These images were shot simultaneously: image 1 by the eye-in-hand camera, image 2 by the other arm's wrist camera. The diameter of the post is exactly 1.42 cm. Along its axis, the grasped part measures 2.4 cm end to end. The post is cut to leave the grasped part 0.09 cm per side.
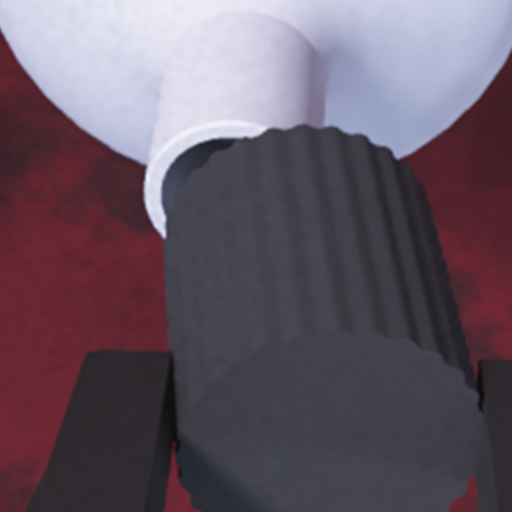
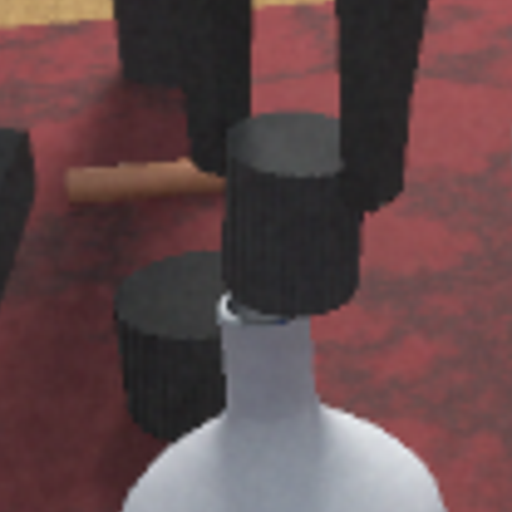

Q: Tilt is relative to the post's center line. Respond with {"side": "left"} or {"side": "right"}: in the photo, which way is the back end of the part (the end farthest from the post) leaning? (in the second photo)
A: {"side": "right"}
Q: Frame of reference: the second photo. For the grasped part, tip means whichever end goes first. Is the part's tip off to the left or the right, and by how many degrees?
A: The left, 6°
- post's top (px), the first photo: (233, 199)
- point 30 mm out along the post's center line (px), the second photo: (249, 126)
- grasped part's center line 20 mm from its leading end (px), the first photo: (326, 413)
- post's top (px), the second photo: (263, 302)
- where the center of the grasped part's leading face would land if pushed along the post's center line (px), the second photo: (292, 310)
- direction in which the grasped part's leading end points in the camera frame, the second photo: [-0.07, 0.87, 0.49]
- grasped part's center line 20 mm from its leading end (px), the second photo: (295, 164)
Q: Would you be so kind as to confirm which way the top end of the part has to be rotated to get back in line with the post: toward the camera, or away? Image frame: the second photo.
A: Away
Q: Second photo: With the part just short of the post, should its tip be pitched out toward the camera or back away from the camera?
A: Out toward the camera
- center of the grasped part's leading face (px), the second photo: (290, 279)
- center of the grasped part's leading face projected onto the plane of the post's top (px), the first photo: (300, 199)
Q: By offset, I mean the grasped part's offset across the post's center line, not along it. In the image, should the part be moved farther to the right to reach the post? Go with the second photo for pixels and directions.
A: No
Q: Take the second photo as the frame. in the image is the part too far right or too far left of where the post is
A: too far right
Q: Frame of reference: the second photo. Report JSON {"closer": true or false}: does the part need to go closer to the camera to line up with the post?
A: {"closer": false}
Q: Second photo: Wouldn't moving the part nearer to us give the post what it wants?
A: No
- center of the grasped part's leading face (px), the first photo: (298, 240)
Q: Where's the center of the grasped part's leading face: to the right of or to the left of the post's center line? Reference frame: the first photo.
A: right
